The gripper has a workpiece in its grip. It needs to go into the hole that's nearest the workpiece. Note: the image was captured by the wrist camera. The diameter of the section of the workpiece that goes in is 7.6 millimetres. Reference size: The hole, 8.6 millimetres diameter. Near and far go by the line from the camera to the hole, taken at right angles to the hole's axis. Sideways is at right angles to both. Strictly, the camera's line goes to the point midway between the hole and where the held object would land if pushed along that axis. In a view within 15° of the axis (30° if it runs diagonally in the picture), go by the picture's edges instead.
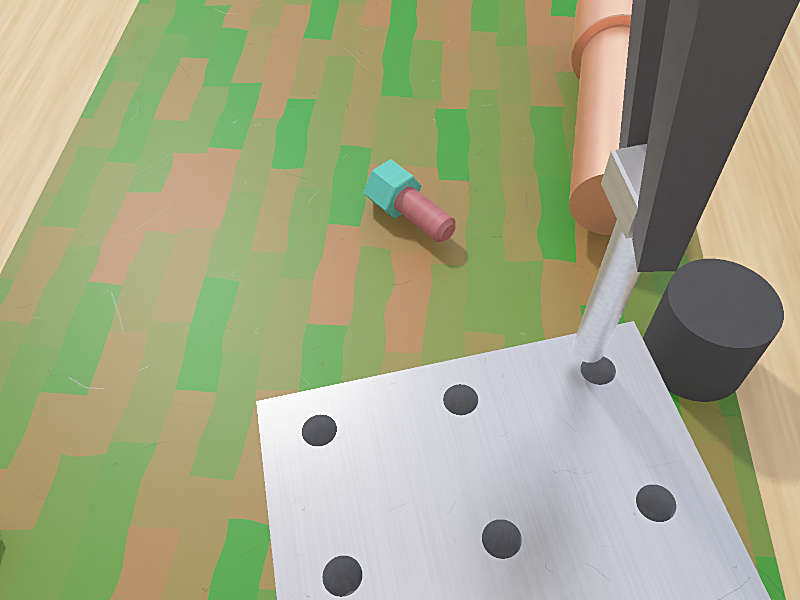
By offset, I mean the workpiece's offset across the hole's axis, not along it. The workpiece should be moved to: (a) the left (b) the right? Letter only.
b

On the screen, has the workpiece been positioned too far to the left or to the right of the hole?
It has been positioned too far to the left.

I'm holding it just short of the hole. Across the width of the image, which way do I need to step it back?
To the right.

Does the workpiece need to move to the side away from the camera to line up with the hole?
No

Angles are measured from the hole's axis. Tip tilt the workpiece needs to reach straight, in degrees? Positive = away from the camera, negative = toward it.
-6°

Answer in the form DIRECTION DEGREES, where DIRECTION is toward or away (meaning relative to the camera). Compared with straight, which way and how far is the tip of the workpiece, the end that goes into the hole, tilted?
away 6

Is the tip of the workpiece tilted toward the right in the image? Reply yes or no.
no

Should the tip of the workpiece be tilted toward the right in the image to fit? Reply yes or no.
yes

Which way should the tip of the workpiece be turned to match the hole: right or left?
Right
